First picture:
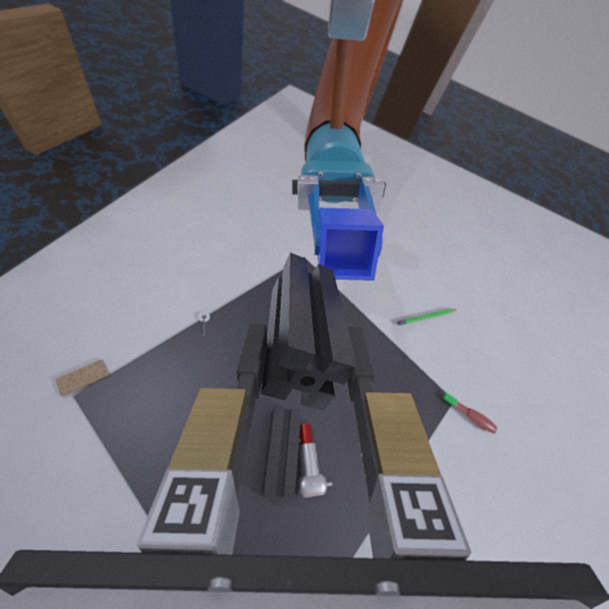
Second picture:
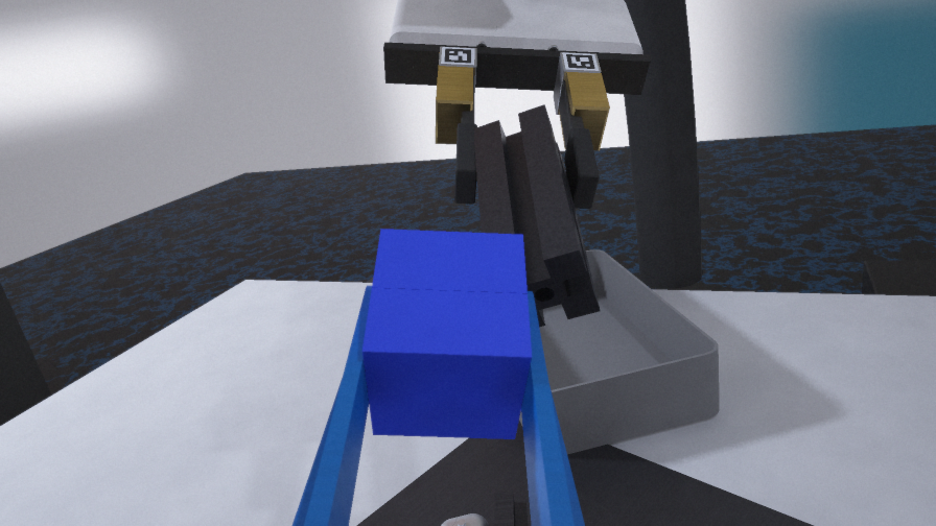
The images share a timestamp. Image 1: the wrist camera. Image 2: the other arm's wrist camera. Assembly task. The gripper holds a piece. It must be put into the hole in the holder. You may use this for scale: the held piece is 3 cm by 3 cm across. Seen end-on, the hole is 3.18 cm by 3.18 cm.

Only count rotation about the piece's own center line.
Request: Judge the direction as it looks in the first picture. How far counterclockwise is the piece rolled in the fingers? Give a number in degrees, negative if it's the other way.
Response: -23
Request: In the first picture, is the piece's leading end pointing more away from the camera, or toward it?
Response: away
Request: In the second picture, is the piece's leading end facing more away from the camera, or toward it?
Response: toward
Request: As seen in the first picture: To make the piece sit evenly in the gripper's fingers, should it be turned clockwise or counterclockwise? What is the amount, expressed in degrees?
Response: 23 degrees counterclockwise
